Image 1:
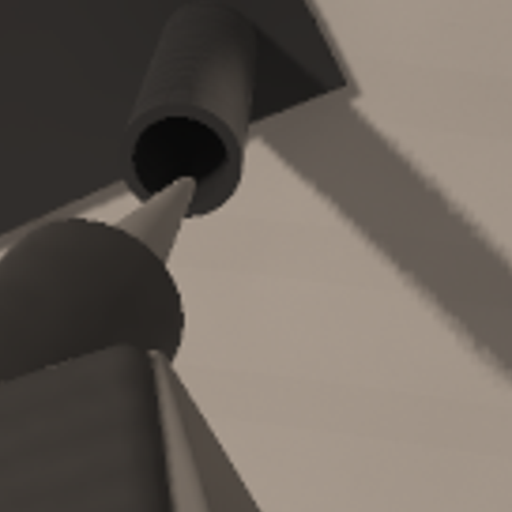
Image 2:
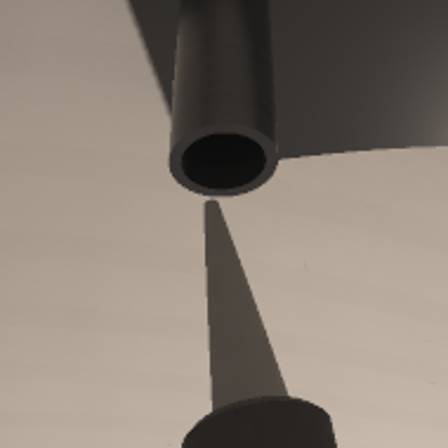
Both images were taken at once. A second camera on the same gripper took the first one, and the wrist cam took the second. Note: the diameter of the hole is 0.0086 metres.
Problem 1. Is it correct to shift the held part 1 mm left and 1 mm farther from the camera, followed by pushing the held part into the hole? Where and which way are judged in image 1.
Not yet. Swing the held part's rear end 9° right, pivoting on its leading end. Then make that move, and guide it straight in.
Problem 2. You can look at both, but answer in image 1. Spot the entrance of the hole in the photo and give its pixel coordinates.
(180, 161)
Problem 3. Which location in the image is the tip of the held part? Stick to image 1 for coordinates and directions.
(187, 184)
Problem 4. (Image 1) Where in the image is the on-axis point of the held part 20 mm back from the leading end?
(119, 270)
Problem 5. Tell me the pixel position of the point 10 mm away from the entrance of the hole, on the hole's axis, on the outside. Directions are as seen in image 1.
(169, 203)
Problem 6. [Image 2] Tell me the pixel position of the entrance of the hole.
(223, 161)
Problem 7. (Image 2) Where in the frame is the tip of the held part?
(211, 203)
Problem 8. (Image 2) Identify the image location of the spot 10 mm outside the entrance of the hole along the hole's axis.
(223, 225)
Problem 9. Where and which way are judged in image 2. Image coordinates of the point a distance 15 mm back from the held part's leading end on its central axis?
(234, 320)
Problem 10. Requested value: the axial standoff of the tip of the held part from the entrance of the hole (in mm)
7
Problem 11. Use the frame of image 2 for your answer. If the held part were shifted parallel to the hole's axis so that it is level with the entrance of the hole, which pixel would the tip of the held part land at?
(211, 163)
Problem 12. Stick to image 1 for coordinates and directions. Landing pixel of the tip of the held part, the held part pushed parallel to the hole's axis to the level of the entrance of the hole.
(193, 157)
